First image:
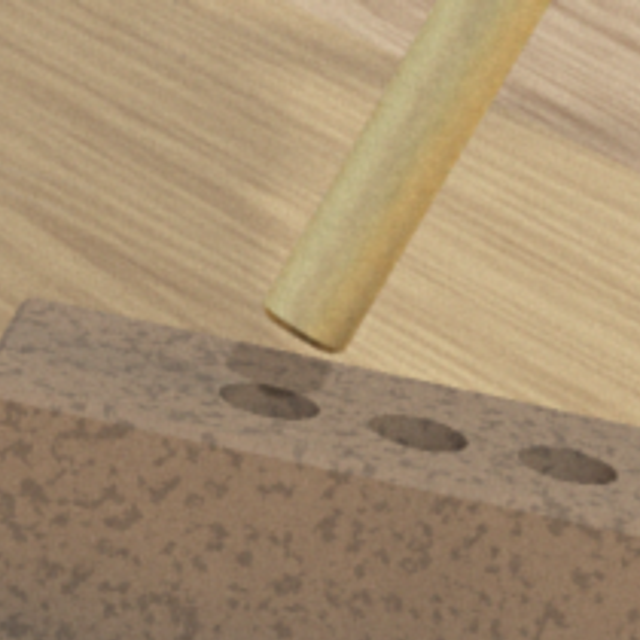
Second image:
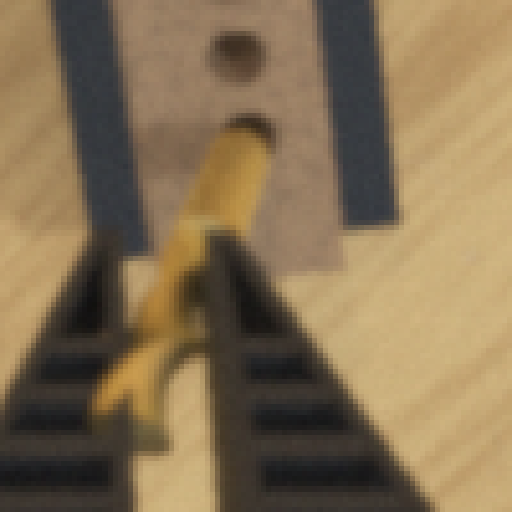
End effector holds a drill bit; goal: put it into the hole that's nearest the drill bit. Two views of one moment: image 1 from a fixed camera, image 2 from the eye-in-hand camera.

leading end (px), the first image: x=299, y=334
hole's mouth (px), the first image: x=269, y=401
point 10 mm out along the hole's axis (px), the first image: x=299, y=250
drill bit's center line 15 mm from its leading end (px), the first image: x=421, y=125
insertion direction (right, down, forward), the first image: [-0.18, 0.85, 0.49]
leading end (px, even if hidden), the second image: x=239, y=158
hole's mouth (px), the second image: x=248, y=139
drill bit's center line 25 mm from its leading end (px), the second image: x=204, y=246
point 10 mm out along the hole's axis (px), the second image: x=257, y=199
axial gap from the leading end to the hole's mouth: 4.3 mm
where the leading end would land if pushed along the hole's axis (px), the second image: x=235, y=132
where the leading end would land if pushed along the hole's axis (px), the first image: x=286, y=398

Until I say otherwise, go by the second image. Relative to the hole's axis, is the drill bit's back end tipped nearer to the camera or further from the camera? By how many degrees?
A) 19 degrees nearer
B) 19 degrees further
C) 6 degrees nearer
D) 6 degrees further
A

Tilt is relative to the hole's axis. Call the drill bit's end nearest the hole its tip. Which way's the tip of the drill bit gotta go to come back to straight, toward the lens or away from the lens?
Toward

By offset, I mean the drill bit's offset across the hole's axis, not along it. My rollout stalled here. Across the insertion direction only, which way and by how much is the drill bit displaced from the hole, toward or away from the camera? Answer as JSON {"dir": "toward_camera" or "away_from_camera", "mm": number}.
{"dir": "toward_camera", "mm": 1.0}

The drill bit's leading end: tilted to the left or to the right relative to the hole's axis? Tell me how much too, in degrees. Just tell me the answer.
10 degrees right

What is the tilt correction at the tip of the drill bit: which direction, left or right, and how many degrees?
Left, 10°

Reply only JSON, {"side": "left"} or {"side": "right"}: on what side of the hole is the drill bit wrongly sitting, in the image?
{"side": "left"}

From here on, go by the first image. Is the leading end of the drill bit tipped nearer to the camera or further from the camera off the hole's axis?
nearer

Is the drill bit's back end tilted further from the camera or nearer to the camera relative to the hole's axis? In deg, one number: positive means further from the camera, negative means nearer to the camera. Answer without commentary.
+10

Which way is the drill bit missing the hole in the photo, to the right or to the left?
It's missing it to the right.

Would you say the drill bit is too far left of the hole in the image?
No
